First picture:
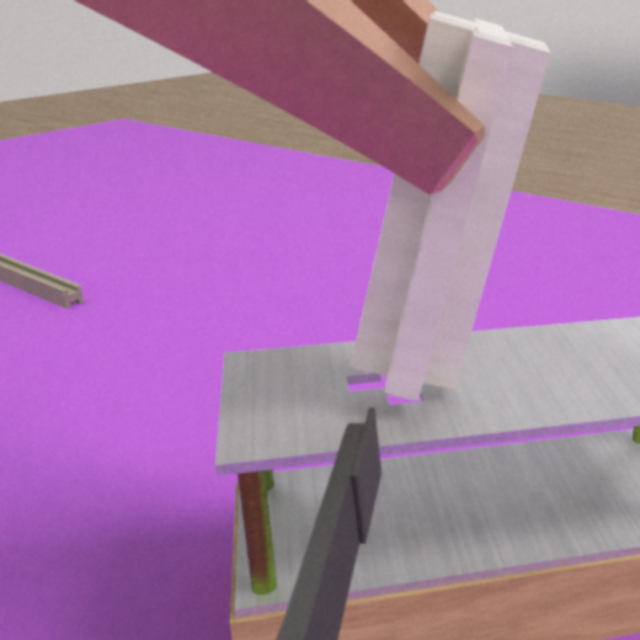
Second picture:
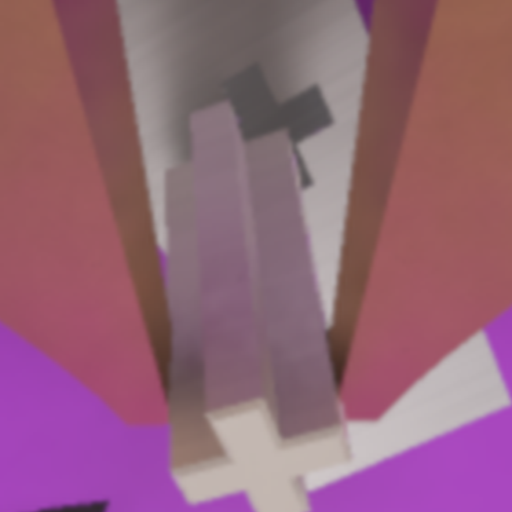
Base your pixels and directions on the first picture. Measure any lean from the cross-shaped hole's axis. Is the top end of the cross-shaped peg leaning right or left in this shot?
Right.
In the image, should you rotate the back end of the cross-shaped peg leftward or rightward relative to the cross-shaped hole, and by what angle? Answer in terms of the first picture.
Leftward, 14°
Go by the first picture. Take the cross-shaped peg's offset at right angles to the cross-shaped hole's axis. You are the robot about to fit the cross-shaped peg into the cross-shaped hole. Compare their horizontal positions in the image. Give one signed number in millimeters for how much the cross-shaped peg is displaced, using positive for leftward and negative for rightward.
-0.8 mm
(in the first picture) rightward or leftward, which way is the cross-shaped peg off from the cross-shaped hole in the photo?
rightward
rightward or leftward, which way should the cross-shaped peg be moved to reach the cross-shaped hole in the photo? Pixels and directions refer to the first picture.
leftward
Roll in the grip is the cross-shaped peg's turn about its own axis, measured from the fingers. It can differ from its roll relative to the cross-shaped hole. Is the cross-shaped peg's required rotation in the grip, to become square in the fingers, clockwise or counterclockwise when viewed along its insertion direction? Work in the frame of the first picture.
Clockwise
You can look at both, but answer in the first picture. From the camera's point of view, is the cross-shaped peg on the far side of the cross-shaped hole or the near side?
The near side
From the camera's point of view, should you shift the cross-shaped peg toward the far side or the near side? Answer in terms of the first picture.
The far side
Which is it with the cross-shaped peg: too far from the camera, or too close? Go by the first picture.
Too close to the camera, 7.3 mm.
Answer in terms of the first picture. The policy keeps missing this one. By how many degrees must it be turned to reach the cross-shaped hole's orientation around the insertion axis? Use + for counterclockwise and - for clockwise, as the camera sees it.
10°
